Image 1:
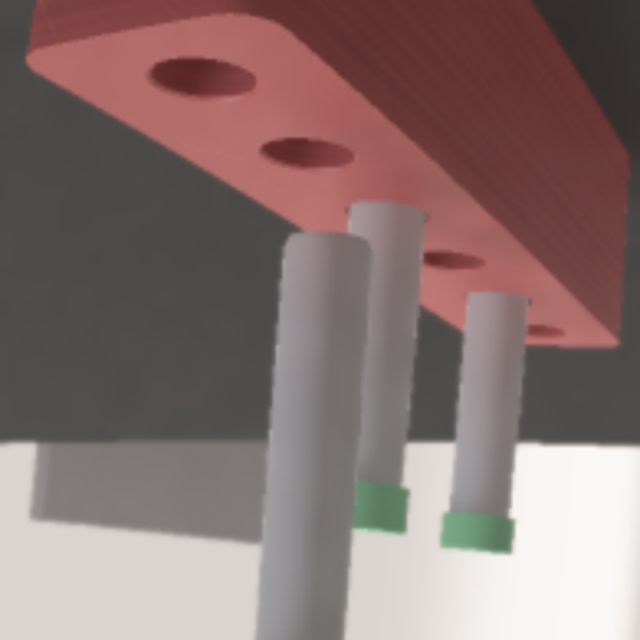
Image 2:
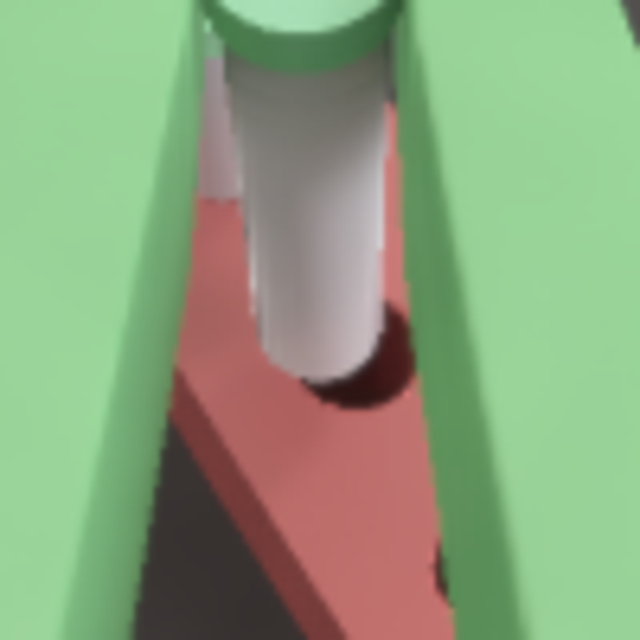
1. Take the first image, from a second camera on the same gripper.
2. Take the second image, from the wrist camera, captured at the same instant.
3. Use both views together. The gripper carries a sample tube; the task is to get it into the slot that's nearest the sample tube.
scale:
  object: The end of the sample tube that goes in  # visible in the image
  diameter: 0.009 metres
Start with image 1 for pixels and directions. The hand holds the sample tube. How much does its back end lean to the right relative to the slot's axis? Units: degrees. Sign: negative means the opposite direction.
1
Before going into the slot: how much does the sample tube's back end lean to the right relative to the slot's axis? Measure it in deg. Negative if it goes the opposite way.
1
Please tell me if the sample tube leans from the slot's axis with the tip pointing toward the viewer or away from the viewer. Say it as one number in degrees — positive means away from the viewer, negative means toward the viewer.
-2
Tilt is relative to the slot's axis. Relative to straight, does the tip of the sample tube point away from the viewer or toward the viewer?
toward
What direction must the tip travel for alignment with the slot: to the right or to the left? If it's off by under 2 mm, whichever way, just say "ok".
left
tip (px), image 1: [329, 241]
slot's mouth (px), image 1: [308, 155]
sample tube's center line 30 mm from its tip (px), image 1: [307, 534]
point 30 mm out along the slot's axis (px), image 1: [279, 439]
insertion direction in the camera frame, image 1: [0.10, -0.99, -0.05]
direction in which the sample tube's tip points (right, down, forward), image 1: [0.07, -0.99, -0.08]
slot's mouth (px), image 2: [355, 352]
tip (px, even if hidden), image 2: [317, 327]
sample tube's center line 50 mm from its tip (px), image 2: [306, 70]
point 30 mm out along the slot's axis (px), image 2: [366, 239]
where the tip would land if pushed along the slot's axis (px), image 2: [316, 357]
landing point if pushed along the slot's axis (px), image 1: [337, 157]
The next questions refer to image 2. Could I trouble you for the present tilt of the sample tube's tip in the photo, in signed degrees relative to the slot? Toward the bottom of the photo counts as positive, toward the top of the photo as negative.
+2°
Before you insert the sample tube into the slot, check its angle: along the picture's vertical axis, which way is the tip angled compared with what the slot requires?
Down
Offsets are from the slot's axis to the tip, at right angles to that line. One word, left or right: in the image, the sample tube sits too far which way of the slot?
left
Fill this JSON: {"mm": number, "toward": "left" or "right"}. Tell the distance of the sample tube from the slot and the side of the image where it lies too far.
{"mm": 3.0, "toward": "left"}
